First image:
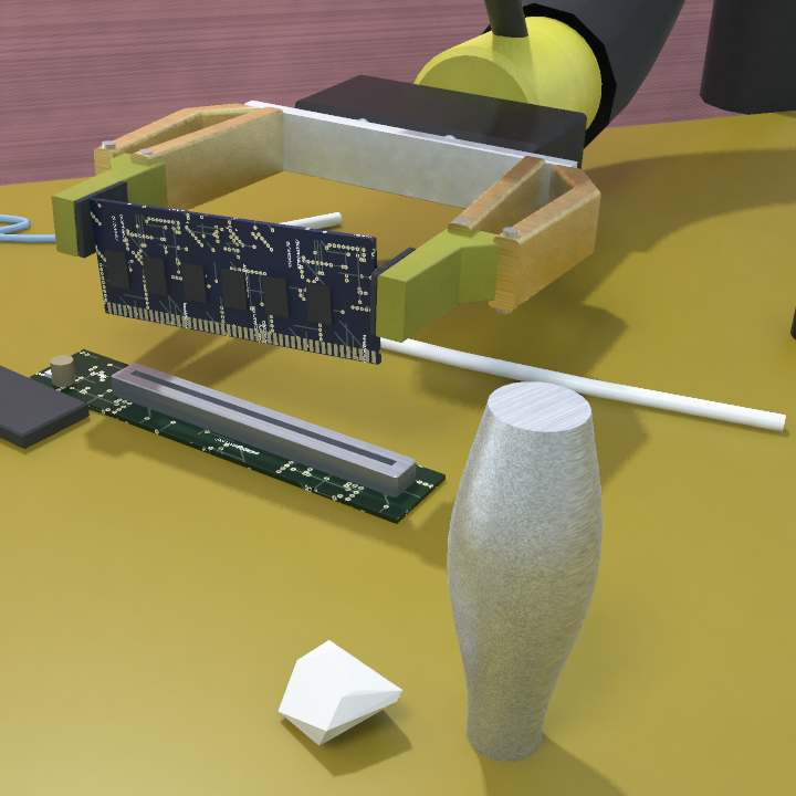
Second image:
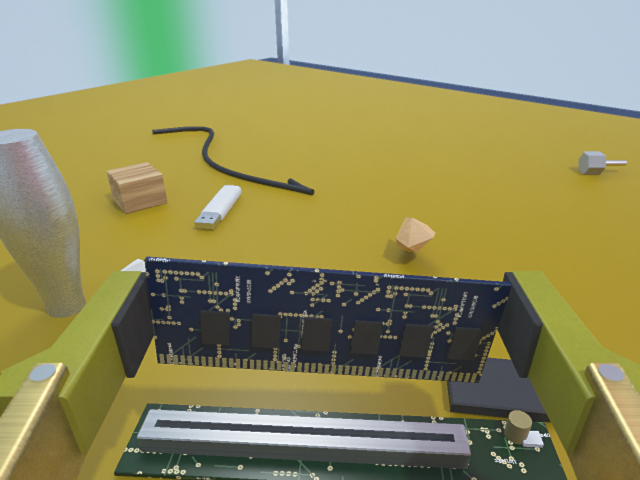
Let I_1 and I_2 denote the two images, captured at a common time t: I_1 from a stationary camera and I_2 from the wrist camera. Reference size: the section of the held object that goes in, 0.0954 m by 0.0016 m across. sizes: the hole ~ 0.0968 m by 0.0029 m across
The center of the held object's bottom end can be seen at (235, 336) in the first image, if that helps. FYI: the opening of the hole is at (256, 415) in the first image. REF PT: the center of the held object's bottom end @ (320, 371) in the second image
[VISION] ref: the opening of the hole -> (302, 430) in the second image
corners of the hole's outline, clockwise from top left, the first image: (132, 374), (138, 371), (393, 459), (387, 464)
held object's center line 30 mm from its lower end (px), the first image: (226, 238)
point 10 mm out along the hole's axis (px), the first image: (255, 385)
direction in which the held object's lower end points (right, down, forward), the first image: [0.03, 0.90, 0.44]
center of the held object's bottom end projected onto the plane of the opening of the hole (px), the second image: (320, 427)
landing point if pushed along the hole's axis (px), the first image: (237, 411)
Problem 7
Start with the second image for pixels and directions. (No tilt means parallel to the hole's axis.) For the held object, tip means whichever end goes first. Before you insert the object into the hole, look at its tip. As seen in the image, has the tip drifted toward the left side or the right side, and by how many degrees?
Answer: The left side, 5 degrees
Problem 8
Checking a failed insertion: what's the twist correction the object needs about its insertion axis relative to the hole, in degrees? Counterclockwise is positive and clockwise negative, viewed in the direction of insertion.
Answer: -3°
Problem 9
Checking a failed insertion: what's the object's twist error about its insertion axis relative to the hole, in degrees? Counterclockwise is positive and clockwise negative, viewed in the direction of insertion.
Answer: 3°
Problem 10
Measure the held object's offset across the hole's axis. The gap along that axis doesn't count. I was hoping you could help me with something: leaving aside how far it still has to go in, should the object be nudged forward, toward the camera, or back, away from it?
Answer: forward
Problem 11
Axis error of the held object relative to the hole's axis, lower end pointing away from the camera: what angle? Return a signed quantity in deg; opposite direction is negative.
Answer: 0
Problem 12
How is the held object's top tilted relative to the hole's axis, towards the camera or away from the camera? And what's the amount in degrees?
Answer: 0 deg
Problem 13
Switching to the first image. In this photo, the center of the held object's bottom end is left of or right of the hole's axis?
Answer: left
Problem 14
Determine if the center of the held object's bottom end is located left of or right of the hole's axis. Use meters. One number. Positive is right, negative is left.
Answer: -0.005
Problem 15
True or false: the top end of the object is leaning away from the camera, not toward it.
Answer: True
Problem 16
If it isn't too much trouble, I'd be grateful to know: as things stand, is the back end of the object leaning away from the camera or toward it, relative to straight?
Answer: Away
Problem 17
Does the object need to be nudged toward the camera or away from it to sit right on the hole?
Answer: Toward it
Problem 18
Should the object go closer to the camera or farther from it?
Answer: Closer
